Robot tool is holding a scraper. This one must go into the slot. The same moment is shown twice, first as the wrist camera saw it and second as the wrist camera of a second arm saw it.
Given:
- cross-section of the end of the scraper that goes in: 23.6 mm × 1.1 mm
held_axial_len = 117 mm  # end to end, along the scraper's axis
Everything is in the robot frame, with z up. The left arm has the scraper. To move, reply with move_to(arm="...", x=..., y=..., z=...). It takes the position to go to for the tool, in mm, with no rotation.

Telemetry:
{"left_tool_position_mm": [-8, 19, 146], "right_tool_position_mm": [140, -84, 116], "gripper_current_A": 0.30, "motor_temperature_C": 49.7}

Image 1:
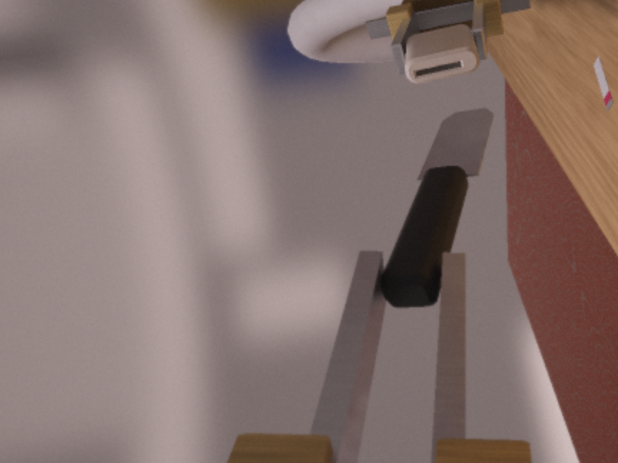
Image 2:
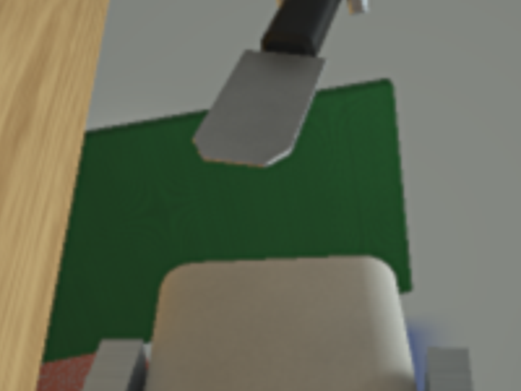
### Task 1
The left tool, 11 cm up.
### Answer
move_to(arm="left", x=-8, y=19, z=256)
